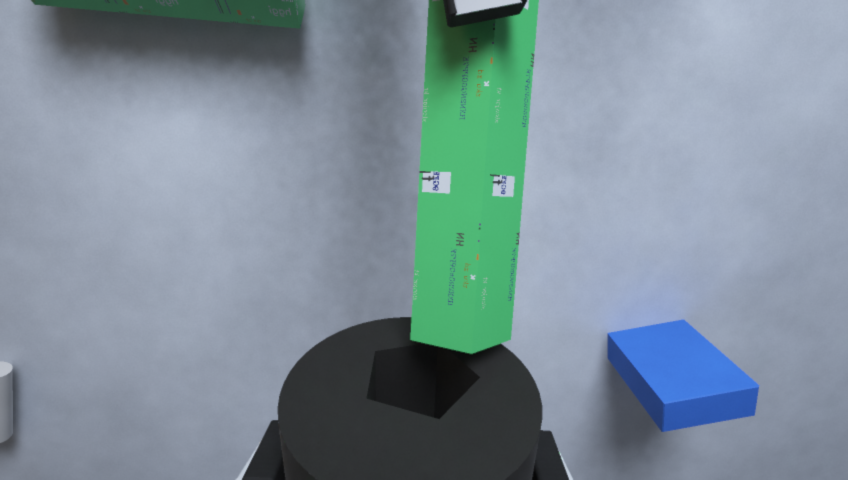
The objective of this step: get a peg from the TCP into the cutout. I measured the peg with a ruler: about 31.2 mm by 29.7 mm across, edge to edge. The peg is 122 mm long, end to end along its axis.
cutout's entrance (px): (419, 375)
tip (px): (457, 334)
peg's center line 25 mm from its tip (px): (462, 255)
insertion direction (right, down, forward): [-0.03, 0.92, 0.40]
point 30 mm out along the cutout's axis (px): (423, 283)
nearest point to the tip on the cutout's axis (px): (420, 362)
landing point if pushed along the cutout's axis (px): (456, 346)
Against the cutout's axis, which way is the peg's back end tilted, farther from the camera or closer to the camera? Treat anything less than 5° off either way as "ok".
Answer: farther
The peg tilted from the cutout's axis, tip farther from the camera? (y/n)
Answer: no
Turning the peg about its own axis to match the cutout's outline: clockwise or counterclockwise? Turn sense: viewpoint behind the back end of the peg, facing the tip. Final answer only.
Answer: counterclockwise
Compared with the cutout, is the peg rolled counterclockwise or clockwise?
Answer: clockwise
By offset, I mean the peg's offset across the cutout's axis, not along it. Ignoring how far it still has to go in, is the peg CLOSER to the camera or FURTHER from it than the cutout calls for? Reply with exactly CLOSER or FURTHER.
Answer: FURTHER
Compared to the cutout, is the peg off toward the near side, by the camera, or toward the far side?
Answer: Toward the far side, 14.8 mm.
